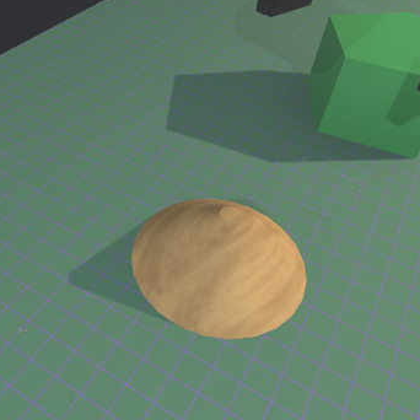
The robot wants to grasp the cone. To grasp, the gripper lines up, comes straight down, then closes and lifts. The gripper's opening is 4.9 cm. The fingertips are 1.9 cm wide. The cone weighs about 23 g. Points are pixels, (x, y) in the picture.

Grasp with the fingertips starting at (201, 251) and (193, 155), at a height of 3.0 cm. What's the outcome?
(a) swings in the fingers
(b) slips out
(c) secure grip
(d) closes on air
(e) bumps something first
d
